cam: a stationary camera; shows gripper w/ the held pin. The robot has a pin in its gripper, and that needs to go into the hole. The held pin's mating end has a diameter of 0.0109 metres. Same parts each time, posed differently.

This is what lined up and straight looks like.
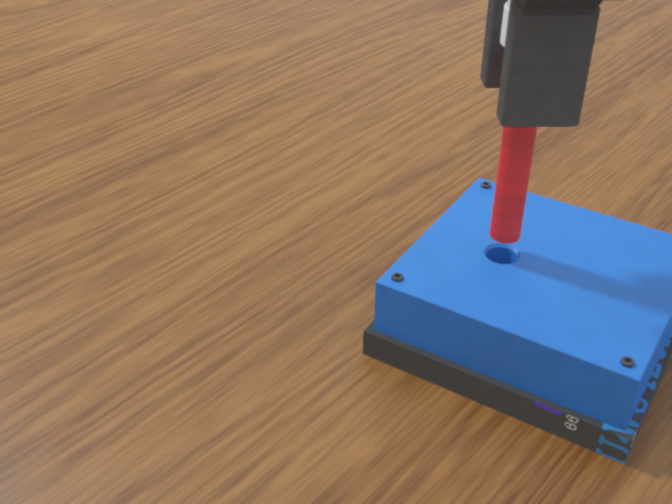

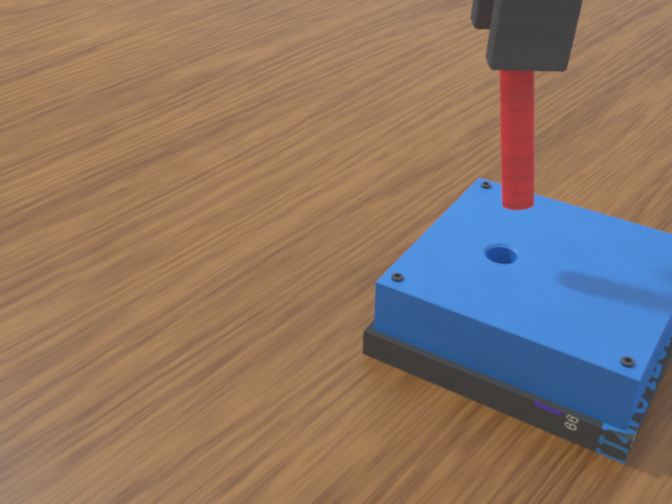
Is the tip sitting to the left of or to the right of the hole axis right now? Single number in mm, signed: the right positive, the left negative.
3
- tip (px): (518, 204)
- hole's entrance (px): (502, 253)
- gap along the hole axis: 24 mm

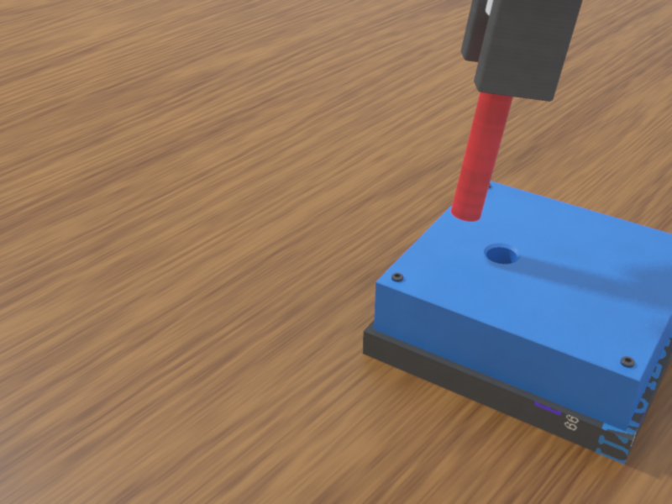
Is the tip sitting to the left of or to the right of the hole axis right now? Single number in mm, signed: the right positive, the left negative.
-15
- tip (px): (465, 213)
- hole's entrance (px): (502, 253)
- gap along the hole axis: 14 mm

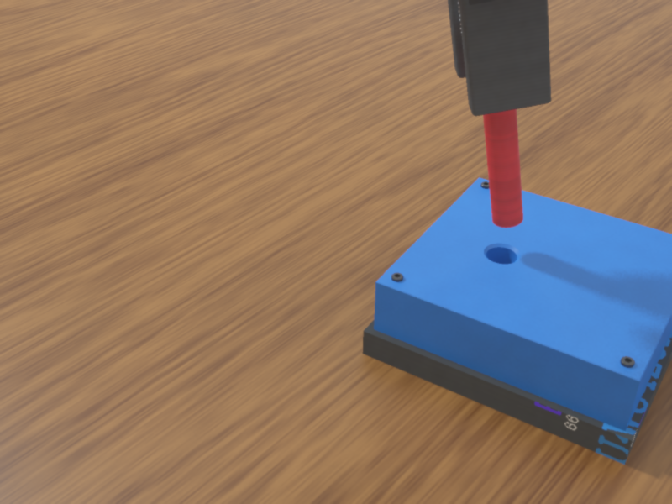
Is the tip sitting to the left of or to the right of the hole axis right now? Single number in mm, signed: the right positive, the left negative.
0
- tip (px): (507, 219)
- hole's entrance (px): (502, 253)
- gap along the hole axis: 13 mm

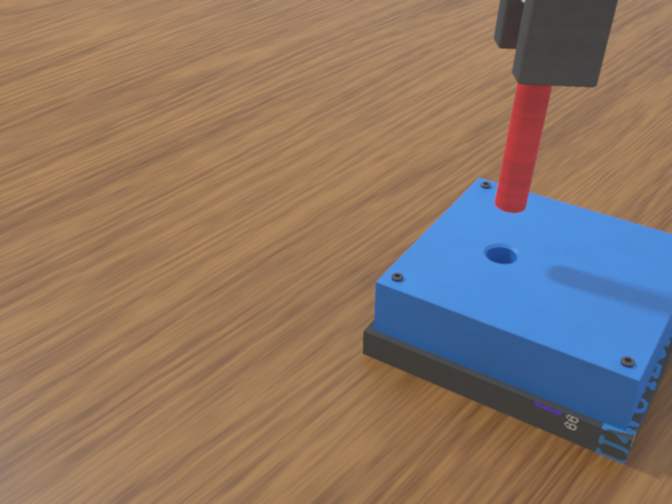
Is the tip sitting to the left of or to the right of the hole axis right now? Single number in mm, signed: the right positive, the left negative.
0
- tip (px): (510, 204)
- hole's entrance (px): (502, 253)
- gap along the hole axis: 22 mm

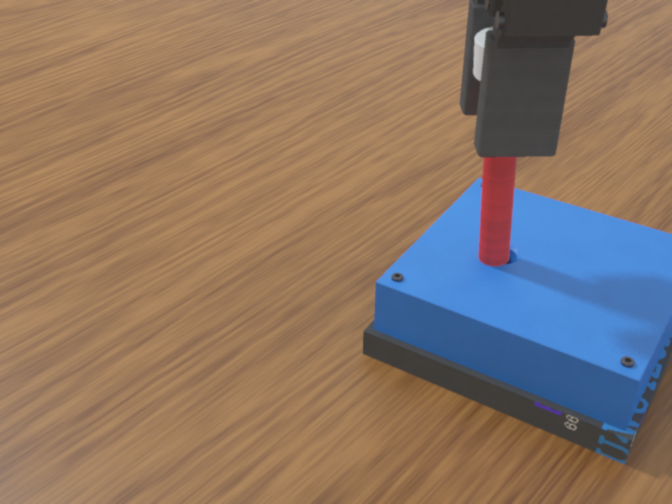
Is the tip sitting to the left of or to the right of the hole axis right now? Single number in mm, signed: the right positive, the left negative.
-3
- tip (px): (493, 257)
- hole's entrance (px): (502, 253)
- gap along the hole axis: 1 mm

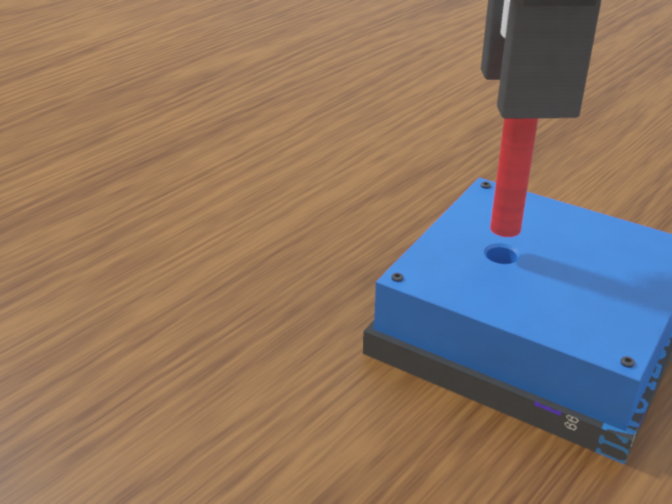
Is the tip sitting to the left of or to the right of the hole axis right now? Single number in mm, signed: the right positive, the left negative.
0
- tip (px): (505, 228)
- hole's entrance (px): (502, 253)
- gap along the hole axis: 11 mm

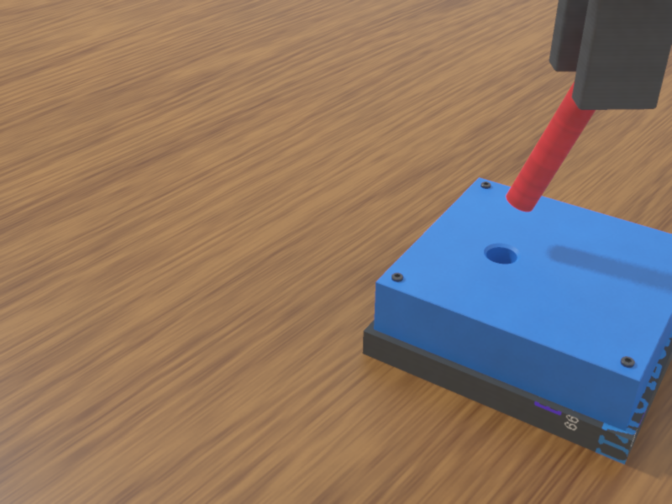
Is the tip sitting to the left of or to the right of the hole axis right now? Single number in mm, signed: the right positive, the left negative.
3
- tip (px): (519, 202)
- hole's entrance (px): (502, 253)
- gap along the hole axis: 17 mm
